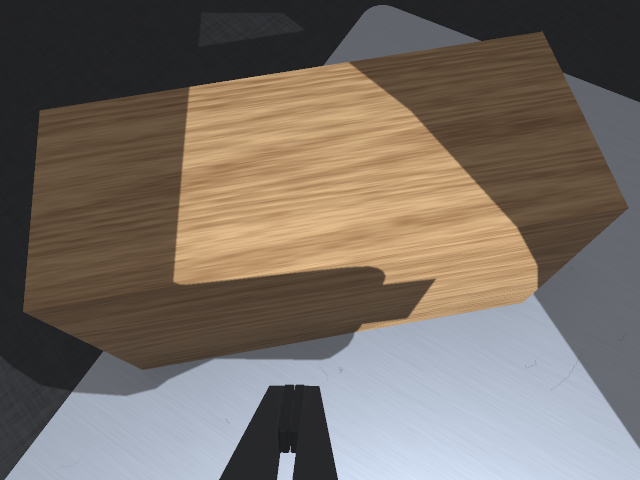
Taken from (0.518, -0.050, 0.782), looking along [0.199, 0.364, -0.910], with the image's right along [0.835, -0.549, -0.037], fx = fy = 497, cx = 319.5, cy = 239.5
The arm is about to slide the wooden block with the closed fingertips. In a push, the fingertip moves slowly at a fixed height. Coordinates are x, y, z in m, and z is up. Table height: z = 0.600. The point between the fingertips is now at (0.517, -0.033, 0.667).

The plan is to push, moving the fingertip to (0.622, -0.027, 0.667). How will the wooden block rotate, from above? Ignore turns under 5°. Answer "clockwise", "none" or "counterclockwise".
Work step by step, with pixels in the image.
The push goes from (295, 394) to (611, 155).
In the image, it goes mostly right.
The center of mass is at (318, 221). Projected to the push's height, it's at (314, 173).
The push's line passes below the center of mass.
Pushing right, below the center of mass, turns it counterclockwise.
Answer: counterclockwise

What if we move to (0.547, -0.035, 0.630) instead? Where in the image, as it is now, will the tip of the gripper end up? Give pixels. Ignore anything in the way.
(392, 362)

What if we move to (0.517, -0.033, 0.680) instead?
(290, 386)

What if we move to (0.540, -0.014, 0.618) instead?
(333, 326)
